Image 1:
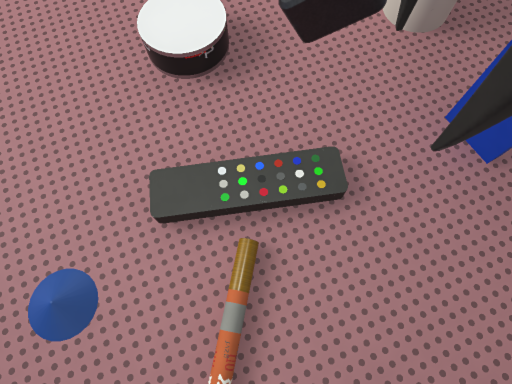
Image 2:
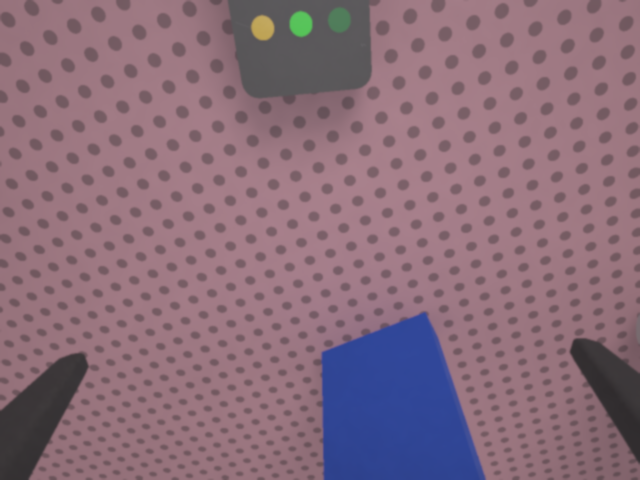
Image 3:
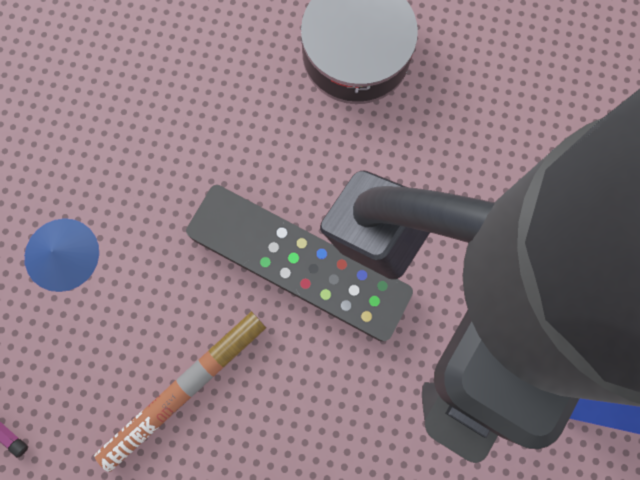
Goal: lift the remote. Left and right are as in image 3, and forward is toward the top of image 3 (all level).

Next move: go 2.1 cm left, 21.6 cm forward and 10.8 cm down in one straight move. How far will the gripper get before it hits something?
About 23.0 cm
